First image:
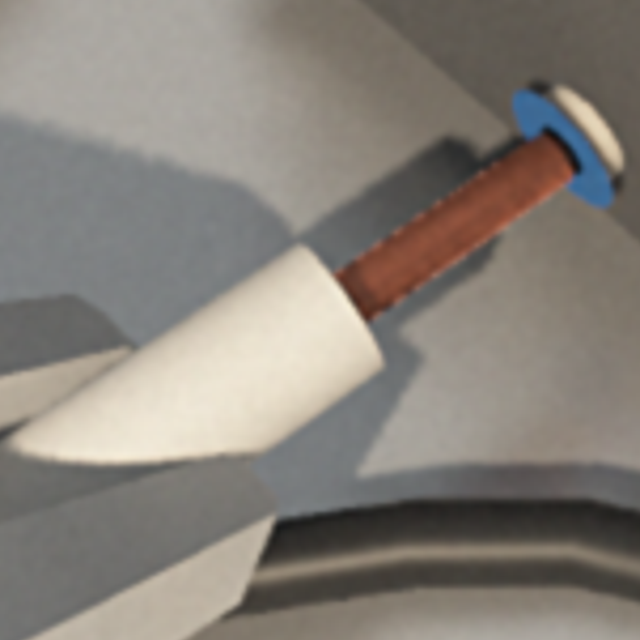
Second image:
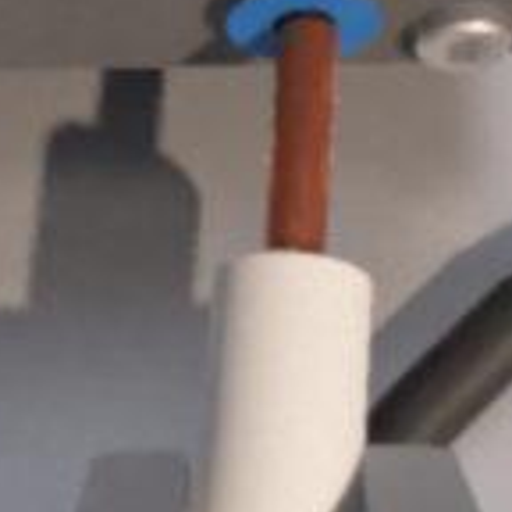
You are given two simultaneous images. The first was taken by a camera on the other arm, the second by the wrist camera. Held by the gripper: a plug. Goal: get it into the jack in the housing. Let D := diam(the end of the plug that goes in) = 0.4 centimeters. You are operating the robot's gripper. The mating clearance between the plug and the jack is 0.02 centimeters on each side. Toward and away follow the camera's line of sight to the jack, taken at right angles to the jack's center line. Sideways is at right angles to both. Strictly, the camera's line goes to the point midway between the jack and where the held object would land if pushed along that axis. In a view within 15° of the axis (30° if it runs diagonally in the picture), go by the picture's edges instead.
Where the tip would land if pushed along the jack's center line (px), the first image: [565, 149]
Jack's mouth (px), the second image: [303, 24]
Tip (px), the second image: [309, 25]
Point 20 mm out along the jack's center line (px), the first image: [330, 338]
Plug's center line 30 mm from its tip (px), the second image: [279, 469]
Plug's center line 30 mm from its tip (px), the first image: [174, 420]
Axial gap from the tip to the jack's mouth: 0.3 mm
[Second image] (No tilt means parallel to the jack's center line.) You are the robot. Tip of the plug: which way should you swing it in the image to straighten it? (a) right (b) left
b
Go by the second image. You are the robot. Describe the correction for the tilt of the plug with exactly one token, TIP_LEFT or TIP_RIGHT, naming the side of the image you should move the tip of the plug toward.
TIP_LEFT
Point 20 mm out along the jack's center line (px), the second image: [314, 310]
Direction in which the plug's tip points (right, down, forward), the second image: [0.07, -0.94, 0.35]
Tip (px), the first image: [562, 152]
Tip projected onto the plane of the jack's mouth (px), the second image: [309, 21]
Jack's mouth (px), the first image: [562, 149]
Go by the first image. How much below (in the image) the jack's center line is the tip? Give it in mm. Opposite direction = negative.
+0.1
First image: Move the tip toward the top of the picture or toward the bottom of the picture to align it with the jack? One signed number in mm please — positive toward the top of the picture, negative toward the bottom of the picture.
+0.1
